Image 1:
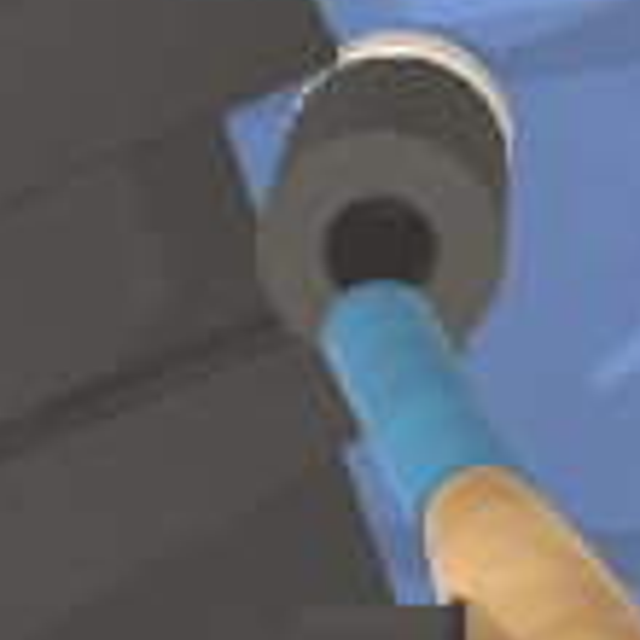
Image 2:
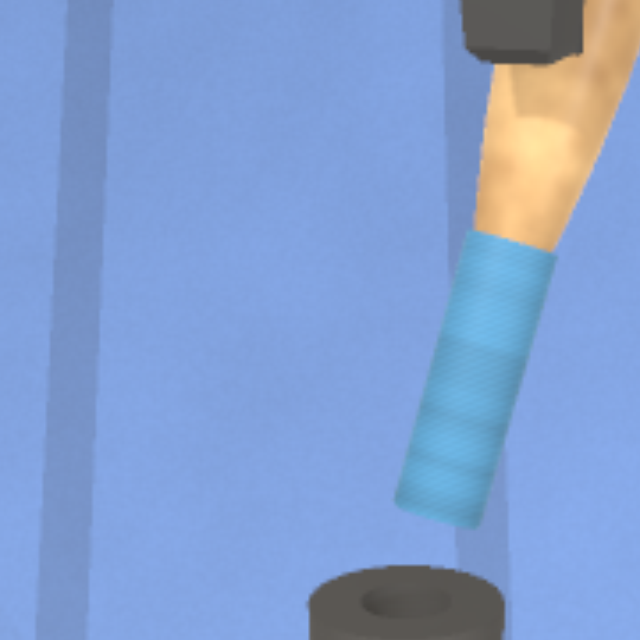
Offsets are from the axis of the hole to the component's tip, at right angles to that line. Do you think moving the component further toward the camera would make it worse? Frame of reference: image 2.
Yes
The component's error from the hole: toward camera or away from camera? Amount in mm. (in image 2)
Toward camera, 1 mm.
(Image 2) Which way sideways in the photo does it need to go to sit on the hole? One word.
left
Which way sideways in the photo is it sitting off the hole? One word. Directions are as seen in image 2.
right
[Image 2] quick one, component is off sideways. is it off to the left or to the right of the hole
to the right
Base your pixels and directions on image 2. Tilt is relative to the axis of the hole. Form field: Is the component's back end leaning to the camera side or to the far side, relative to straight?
The back end leans 14° to the far side.
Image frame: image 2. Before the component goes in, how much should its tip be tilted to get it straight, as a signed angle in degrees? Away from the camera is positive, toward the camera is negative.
+14°
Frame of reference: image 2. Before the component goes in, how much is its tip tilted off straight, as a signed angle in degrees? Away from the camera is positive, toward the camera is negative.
-14°
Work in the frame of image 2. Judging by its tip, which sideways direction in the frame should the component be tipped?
Right
